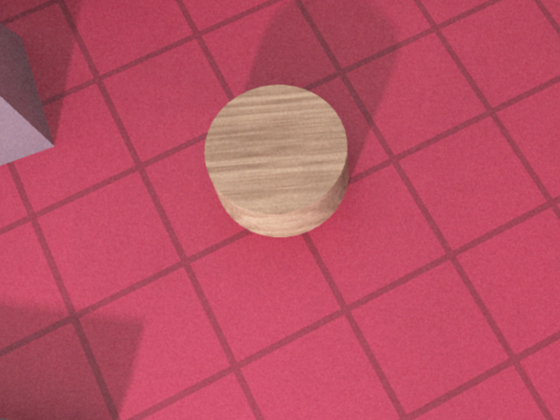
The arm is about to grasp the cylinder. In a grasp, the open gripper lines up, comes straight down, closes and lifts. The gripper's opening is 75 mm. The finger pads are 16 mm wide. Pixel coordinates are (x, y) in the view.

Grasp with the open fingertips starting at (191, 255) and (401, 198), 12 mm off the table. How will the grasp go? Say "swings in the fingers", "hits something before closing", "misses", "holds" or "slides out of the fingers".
slides out of the fingers
